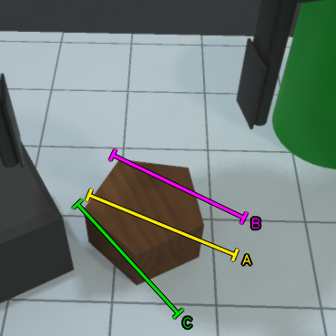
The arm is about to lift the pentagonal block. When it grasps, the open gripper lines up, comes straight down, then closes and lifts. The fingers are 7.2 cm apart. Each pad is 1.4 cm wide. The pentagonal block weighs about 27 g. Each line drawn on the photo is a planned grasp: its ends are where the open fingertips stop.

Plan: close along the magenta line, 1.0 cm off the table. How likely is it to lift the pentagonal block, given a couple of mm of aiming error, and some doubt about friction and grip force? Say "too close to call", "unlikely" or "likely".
unlikely
